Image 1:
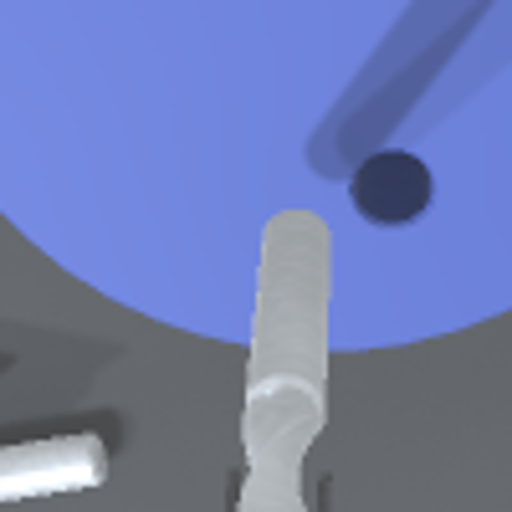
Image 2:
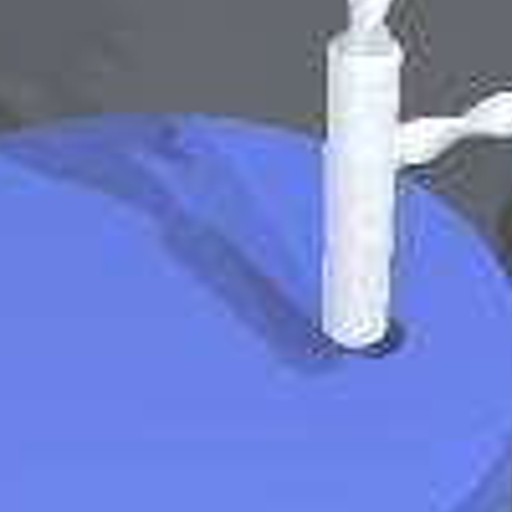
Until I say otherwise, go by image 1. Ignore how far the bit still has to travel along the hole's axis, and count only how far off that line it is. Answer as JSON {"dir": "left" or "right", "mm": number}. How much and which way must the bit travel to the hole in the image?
{"dir": "right", "mm": 10.6}
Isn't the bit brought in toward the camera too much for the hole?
No
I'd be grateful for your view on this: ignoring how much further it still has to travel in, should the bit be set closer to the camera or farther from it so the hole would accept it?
closer
